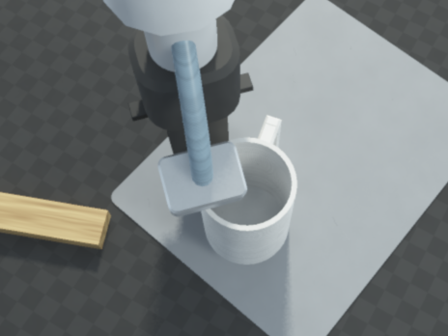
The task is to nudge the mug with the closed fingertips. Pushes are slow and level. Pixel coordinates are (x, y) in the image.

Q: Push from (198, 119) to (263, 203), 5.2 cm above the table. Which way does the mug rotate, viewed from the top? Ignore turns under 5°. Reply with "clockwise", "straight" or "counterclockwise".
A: clockwise
